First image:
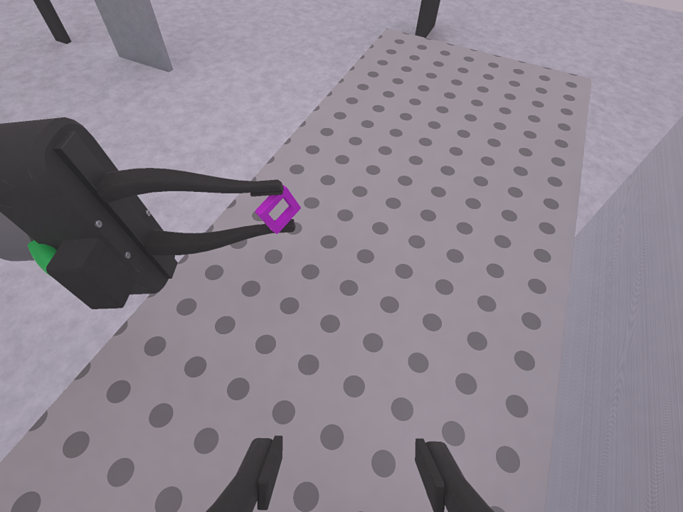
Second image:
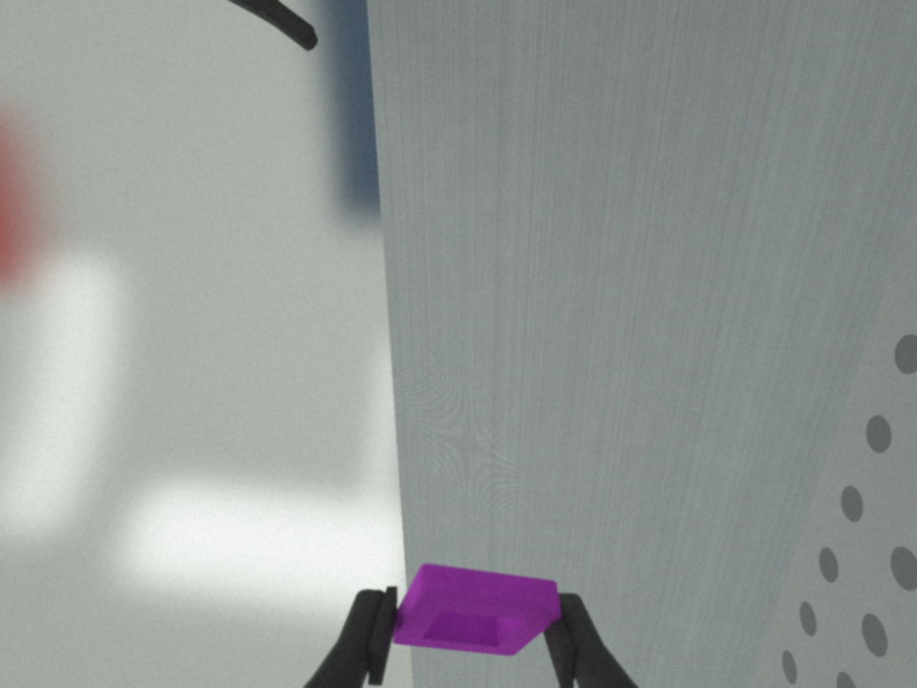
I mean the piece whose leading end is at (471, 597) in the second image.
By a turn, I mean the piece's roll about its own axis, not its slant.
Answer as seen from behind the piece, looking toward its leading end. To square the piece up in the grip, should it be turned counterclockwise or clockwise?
counterclockwise
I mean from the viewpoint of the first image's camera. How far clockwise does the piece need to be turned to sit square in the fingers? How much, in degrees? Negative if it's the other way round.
15
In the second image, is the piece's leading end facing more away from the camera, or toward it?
away
